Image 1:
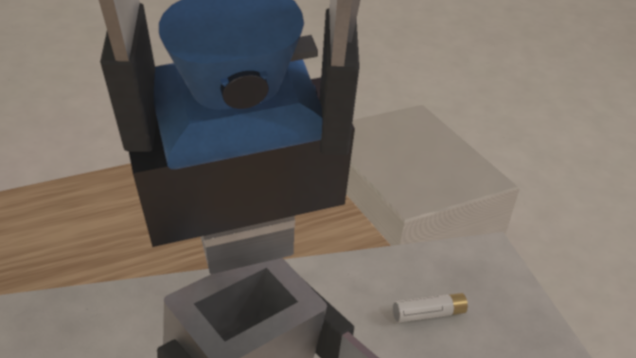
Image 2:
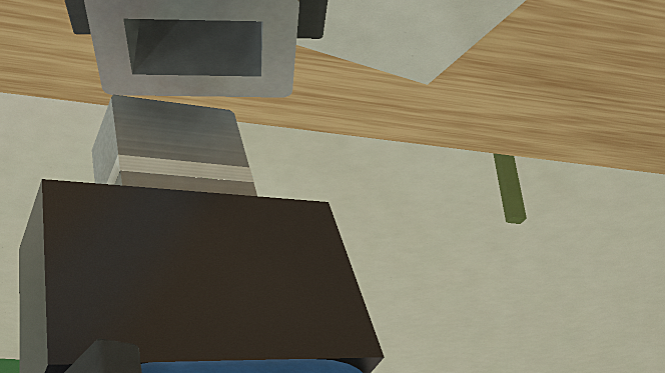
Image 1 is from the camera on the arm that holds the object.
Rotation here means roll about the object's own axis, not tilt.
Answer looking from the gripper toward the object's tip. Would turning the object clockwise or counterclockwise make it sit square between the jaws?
clockwise
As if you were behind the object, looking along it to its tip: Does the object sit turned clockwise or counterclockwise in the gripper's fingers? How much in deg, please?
counterclockwise, 16°
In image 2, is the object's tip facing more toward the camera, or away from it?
away
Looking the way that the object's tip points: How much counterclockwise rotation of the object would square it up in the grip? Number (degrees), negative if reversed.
-16
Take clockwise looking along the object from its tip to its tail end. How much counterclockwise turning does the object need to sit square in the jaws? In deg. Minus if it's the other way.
+16
